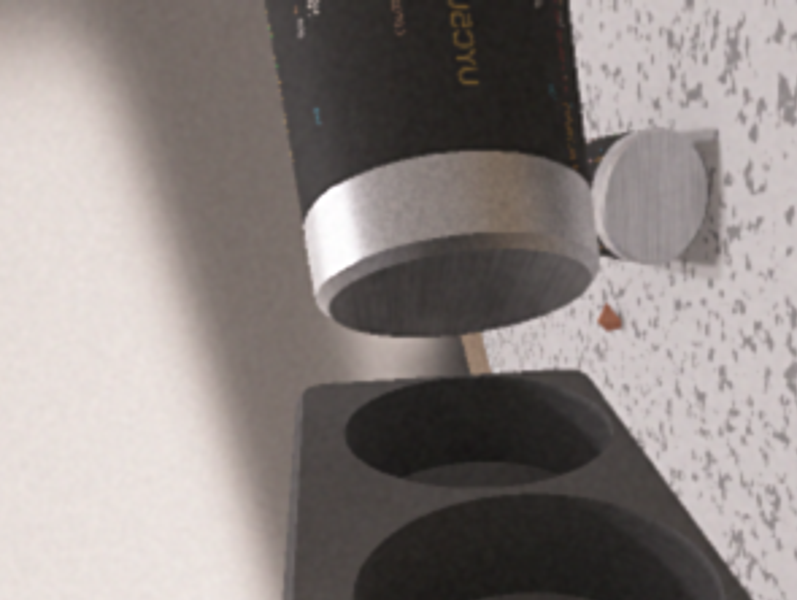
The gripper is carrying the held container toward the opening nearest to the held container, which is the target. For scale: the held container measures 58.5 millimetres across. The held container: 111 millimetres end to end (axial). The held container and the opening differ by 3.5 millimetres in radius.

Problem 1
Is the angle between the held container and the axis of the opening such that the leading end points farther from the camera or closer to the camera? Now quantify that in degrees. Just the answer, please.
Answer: closer, 32°
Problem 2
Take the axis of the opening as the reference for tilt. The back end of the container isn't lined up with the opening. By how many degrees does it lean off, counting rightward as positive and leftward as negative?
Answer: -6°
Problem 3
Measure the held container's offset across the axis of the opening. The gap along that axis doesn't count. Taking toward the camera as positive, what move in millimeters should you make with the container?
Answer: -11.1 mm
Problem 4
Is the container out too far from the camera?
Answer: No
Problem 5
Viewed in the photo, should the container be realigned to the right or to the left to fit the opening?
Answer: Right
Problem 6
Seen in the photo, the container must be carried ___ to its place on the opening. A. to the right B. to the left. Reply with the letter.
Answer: A
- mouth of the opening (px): (479, 424)
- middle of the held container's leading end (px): (461, 300)
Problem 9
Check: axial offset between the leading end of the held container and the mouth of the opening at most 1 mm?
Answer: no
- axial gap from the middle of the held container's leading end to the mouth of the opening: 31.9 mm
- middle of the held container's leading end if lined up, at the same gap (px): (474, 285)
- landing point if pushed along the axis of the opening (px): (468, 444)
